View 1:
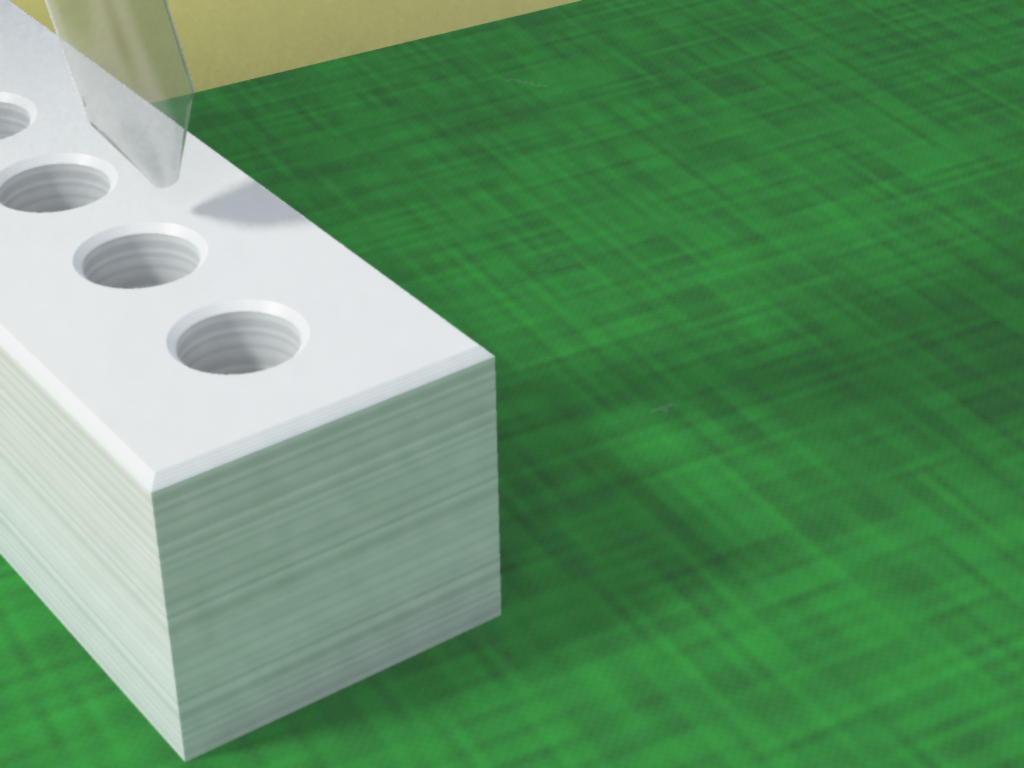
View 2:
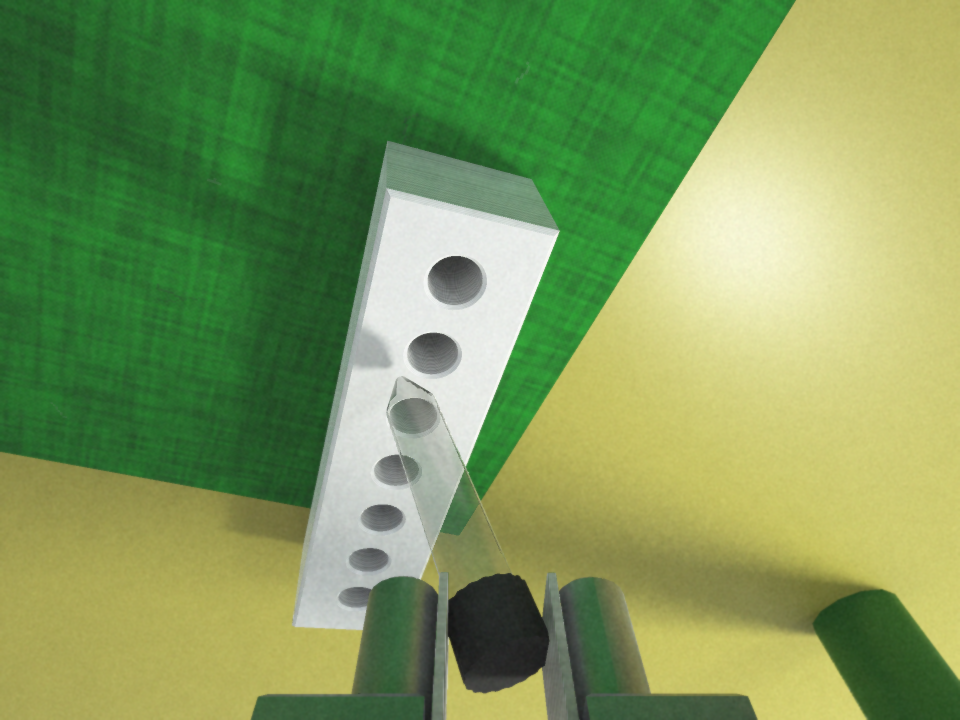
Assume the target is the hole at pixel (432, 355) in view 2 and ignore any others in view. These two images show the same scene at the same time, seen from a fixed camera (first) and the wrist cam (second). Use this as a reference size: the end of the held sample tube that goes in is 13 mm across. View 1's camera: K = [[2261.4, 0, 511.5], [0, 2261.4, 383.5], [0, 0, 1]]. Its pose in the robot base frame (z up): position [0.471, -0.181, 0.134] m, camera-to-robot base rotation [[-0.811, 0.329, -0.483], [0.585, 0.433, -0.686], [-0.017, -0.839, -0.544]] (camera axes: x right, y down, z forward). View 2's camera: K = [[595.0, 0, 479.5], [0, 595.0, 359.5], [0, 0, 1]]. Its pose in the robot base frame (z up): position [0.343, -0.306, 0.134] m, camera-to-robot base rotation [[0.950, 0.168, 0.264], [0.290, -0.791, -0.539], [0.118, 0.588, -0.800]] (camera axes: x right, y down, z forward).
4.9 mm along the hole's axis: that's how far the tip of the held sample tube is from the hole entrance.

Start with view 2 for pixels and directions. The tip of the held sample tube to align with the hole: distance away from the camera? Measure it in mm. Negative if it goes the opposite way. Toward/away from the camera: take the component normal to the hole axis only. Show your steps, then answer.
View 2: tip at [401, 381], hole at [432, 355]
View 1: tip at [165, 179], hole at [140, 254]
Let g be the gap along the axis, d the offset away from view 2's camera, and s the offset to the right in view 2
s ≈ -8.8 mm
In view 2 it looks 5.8 mm out along the axis: 0.59 g + 0.81 d + 0.04 s = 5.8
In view 1 it looks 8.6 mm out along the axis: 0.87 g + 0.37 d - 0.32 s = 8.6
Solving: g = 5.0 mm, d = 4.0 mm
Final answer: -4.0

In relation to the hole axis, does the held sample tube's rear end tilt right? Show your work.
Tip at [401, 381]
50 mm back along its center line: [457, 529]
If it were straight, that would be at [404, 536]
The difference has a component of 54.1 px right
At about 5.03 px/mm, that's 54.1 / 5.03 = 10.8 mm
Its rear end leans asin(10.8 / 50) = 12° that way, so its tip points left
Final answer: Yes

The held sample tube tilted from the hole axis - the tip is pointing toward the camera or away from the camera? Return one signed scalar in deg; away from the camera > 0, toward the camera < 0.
-1
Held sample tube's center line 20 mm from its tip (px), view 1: [119, 40]
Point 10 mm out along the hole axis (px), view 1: [131, 178]
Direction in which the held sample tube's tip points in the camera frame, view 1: [0.16, 0.73, 0.66]
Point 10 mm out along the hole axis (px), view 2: [434, 378]
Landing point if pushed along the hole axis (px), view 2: [400, 369]
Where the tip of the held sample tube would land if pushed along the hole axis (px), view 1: [169, 215]
